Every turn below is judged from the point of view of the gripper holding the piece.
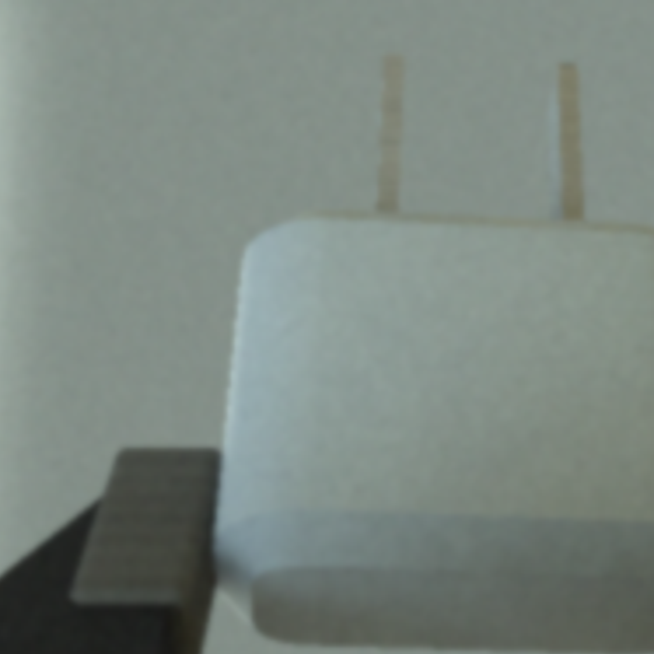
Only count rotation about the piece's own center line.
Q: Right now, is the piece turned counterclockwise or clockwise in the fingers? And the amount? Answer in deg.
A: clockwise, 5 deg
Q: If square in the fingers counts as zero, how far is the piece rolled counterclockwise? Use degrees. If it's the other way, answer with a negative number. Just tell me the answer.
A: -5
